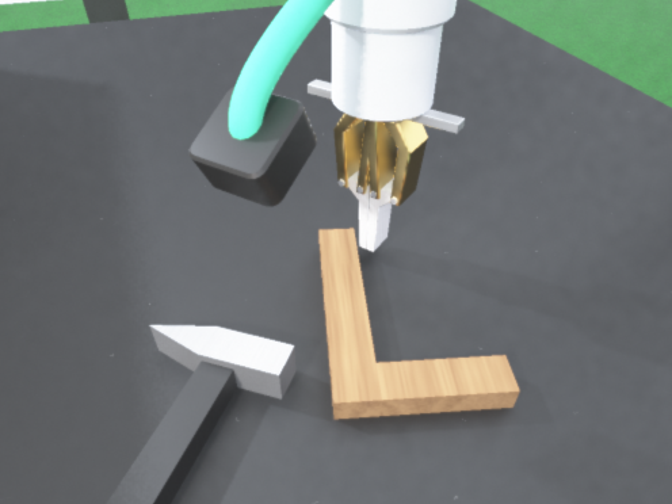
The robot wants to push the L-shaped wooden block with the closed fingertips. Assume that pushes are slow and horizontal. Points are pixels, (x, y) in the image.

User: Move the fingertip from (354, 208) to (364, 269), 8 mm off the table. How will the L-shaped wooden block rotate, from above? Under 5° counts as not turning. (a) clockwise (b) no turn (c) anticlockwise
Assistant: b
